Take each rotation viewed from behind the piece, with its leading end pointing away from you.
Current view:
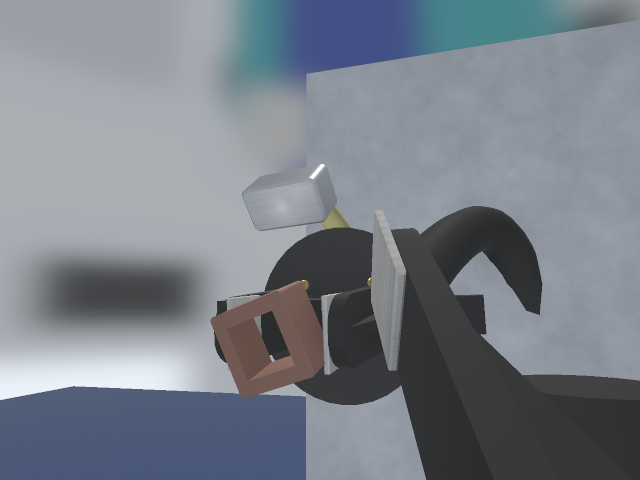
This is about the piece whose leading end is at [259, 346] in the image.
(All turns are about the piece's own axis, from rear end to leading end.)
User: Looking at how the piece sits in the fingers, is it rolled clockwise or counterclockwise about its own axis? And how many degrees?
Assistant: clockwise, 18.5°
